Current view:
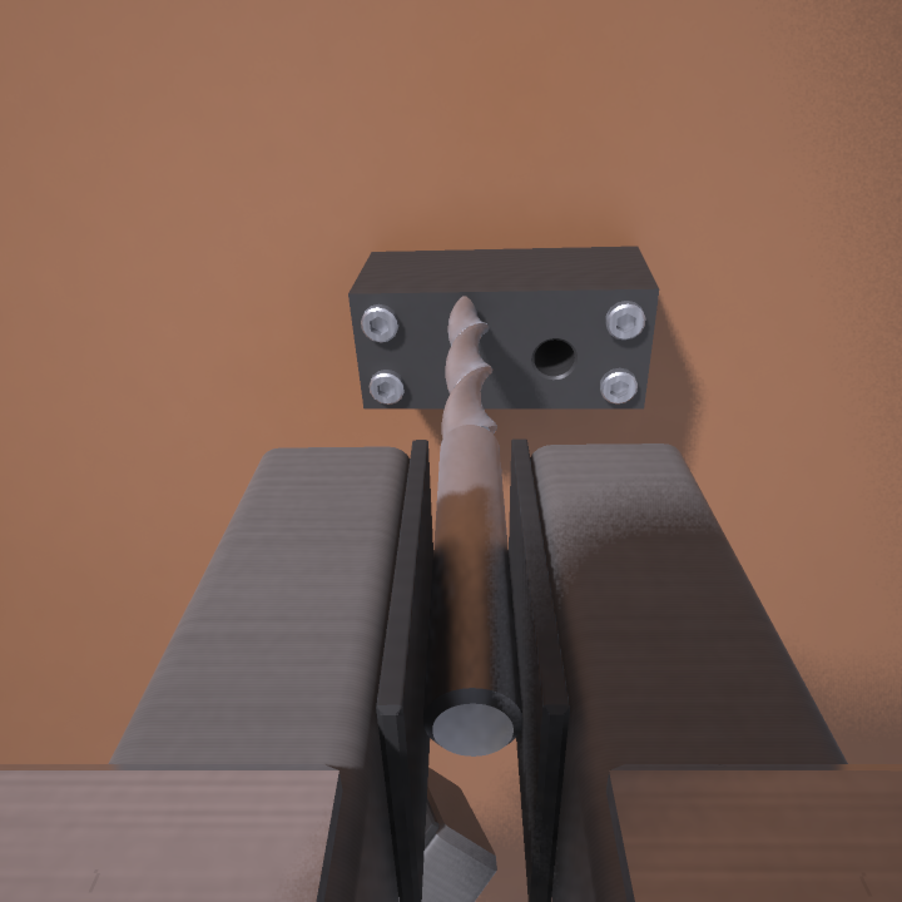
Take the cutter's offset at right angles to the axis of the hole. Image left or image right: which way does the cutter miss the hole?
Image left
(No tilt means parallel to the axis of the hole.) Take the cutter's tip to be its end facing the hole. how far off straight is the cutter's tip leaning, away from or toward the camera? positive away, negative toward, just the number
+3°
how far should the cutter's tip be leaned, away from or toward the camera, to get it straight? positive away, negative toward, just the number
-3°
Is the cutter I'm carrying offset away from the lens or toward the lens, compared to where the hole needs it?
It's offset toward the lens.
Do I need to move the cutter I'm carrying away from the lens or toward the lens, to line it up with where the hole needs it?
I need to move it away from the lens.
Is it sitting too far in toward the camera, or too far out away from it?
Too far in toward the camera
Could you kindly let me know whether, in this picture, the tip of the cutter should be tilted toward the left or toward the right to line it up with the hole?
The tip should be tilted toward the right.
